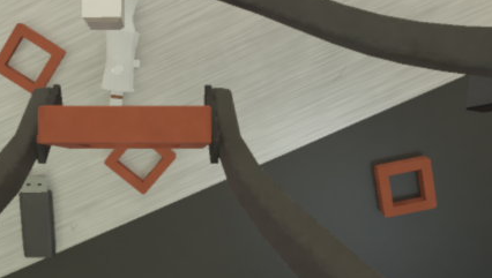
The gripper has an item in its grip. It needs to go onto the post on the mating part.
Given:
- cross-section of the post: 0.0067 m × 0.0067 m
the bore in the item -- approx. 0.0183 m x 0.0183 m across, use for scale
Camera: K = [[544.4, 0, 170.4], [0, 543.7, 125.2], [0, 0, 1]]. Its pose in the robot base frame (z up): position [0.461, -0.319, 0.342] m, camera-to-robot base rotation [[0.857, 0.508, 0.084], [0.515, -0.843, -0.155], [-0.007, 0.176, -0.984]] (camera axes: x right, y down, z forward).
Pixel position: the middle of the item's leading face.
[131, 114]
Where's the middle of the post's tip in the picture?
[103, 26]
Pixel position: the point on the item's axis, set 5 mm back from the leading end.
[131, 140]
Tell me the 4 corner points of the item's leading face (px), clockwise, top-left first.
[36, 105], [211, 105], [202, 120], [70, 120]
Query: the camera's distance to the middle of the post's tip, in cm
9.9 cm
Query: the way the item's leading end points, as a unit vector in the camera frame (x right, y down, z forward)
[0.00, -1.00, 0.08]
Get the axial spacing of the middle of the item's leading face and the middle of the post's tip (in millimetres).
14.8 mm
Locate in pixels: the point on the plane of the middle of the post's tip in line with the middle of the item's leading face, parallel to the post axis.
[131, 37]
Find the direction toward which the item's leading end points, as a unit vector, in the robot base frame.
[-0.50, 0.83, -0.25]
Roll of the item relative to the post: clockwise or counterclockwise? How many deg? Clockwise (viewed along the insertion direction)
0°
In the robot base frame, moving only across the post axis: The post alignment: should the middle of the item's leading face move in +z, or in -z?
+z
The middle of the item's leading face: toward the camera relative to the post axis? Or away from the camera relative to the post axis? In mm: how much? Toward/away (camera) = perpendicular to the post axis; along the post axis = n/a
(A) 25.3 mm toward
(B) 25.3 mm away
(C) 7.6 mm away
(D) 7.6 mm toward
C
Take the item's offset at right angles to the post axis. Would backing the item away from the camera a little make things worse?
Yes
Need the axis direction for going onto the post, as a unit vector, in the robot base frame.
[-0.50, 0.83, -0.26]
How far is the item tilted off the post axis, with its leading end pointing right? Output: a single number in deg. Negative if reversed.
0
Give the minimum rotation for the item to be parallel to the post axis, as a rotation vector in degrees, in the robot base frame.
[0, 0, 0]
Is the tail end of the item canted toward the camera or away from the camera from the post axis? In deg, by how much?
0°
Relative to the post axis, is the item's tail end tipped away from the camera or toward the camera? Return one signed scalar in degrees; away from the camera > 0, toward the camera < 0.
0
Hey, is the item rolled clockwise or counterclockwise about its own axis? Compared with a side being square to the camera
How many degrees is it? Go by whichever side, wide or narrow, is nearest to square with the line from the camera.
counterclockwise, 5°
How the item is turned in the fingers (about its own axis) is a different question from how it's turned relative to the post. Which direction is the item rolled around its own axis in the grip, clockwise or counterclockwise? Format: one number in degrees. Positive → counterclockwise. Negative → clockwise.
1
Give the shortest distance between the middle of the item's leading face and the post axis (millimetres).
9.2 mm
